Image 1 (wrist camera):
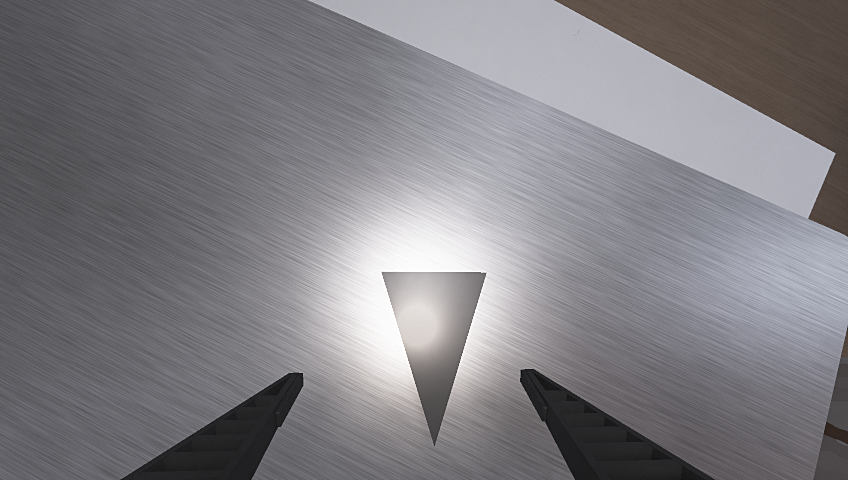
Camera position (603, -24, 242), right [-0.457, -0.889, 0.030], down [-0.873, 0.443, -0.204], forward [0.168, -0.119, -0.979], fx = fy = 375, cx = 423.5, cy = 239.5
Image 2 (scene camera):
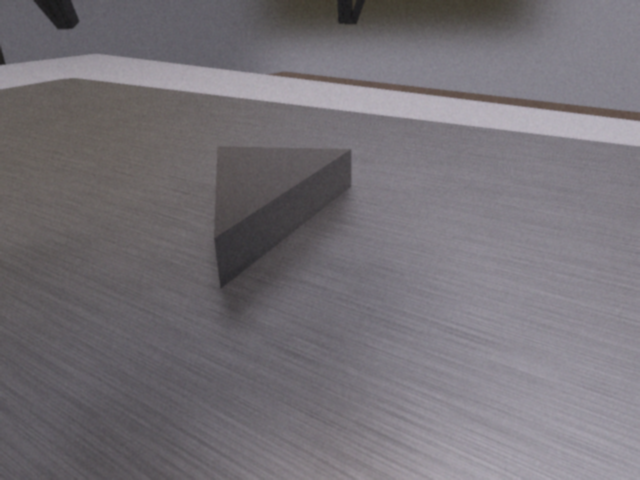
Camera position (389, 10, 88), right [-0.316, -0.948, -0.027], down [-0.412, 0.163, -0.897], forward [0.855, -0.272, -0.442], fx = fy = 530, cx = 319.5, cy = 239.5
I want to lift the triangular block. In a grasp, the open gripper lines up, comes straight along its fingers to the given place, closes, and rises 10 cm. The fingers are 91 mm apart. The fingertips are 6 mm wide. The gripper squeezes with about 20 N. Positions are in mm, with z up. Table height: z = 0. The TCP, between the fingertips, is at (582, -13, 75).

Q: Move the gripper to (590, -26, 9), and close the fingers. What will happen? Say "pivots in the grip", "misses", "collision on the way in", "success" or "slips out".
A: success

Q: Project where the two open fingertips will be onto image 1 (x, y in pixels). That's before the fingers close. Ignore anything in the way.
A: (349, 337) and (500, 335)
